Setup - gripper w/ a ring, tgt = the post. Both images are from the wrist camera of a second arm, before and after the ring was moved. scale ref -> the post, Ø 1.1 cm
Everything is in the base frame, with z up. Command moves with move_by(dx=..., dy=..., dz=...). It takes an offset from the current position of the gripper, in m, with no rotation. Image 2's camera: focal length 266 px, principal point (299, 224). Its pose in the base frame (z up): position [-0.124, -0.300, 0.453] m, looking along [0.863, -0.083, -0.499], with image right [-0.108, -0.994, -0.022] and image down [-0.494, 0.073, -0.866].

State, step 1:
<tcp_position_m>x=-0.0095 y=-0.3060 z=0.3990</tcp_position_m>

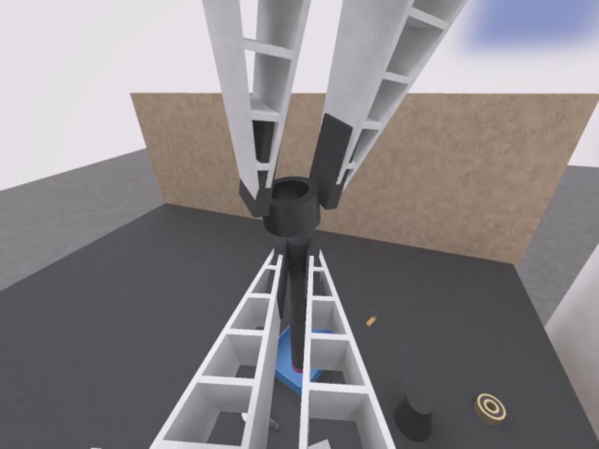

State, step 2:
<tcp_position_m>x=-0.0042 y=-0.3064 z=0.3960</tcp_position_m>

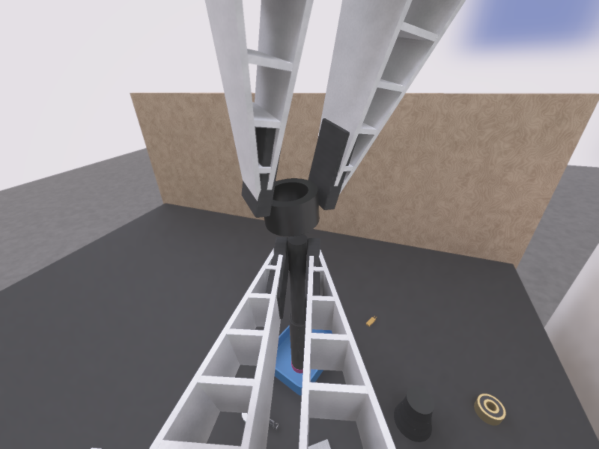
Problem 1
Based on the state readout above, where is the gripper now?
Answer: x=-0.0042 y=-0.3064 z=0.3960

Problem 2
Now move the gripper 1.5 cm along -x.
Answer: move_by(dx=-0.0150, dy=0.0000, dz=0.0000)

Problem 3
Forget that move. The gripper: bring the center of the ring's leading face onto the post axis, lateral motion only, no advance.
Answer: move_by(dx=0.0010, dy=-0.0026, dz=0.0001)
